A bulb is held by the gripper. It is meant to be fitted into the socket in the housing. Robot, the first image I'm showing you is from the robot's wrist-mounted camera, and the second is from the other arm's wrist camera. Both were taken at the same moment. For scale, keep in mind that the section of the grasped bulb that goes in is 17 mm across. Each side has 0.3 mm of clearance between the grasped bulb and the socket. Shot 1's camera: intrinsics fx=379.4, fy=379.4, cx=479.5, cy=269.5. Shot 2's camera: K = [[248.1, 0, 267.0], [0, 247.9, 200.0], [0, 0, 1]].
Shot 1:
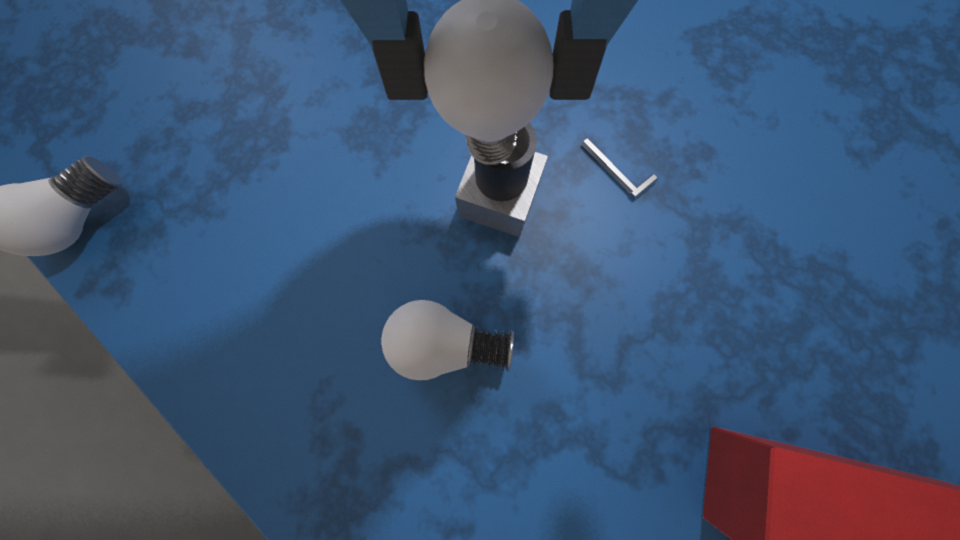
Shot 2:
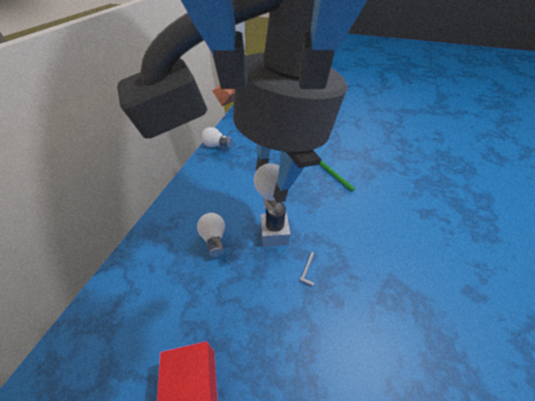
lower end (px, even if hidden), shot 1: [491, 143]
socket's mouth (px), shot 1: [504, 140]
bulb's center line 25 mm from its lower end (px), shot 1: [489, 99]
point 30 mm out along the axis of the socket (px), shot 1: [509, 81]
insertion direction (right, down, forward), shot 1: [0.02, 0.21, 0.98]
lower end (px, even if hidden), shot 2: [271, 204]
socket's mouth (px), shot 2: [275, 208]
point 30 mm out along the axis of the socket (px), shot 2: [276, 189]
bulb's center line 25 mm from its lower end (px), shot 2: [270, 188]
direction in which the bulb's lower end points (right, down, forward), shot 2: [0.06, 0.66, 0.75]
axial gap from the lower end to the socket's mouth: 1.9 mm
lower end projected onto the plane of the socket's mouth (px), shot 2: [271, 206]
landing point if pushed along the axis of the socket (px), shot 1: [491, 146]
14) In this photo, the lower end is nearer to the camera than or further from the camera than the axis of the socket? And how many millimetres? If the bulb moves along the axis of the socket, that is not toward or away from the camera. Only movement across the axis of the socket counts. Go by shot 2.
3.3 mm further
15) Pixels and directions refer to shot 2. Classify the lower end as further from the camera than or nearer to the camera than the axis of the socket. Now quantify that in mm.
3.3 mm further
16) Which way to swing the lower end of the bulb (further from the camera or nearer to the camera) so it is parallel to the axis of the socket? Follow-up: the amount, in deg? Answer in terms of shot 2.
0°
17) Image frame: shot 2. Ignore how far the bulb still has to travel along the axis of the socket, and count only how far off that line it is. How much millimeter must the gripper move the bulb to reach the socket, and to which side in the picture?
4.2 mm to the right
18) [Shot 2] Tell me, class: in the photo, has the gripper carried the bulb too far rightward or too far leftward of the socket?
It has carried it too far leftward.
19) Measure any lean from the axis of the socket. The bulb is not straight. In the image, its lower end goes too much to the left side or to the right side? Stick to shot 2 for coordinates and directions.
right
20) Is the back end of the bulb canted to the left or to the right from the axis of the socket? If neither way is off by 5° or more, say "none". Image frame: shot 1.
none
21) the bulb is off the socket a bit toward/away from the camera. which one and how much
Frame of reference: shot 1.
toward, 2.5 mm
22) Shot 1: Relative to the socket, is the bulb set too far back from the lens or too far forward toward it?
Too far forward toward the lens, 2.5 mm.
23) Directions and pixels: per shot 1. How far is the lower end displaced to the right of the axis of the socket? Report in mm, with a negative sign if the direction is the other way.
-4.7
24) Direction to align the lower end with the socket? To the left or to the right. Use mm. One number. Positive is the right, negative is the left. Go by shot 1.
4.7
